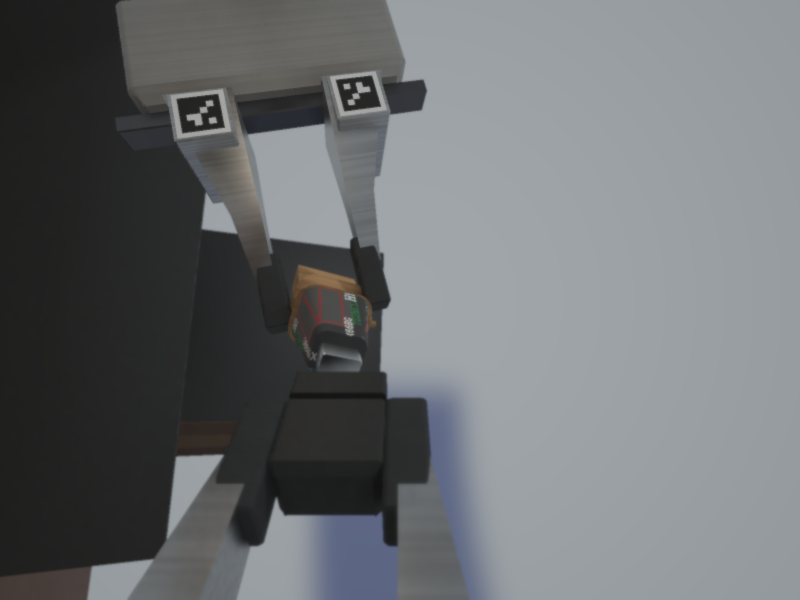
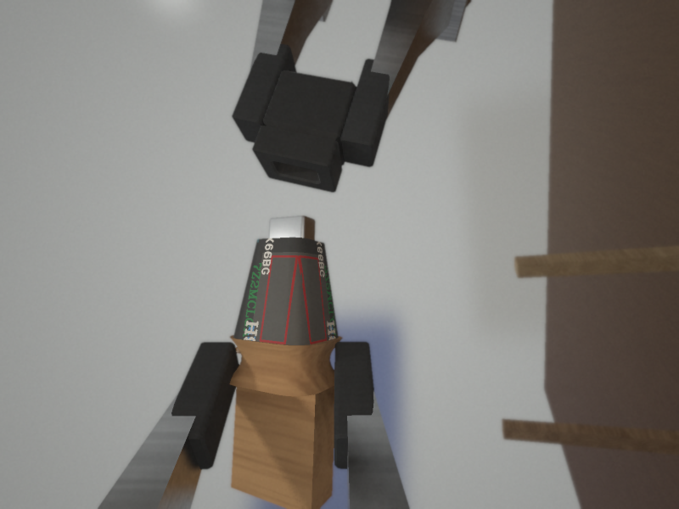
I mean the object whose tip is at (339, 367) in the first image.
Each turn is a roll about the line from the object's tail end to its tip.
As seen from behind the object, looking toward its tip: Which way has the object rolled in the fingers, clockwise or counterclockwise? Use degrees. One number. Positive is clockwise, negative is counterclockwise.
-27
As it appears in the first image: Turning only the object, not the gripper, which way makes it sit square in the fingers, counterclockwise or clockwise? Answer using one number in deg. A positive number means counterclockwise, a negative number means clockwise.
27
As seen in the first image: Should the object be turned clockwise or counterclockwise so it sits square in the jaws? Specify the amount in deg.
27° counterclockwise
